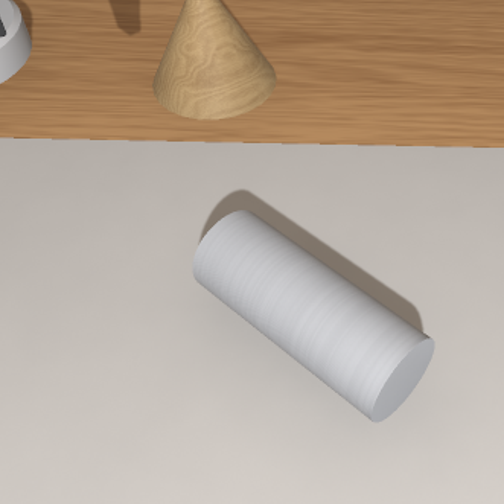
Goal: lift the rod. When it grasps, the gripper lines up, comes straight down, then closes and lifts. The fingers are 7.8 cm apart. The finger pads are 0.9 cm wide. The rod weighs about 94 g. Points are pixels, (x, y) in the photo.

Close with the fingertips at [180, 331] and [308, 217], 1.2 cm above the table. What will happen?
It's held firmly, and lifts cleanly.
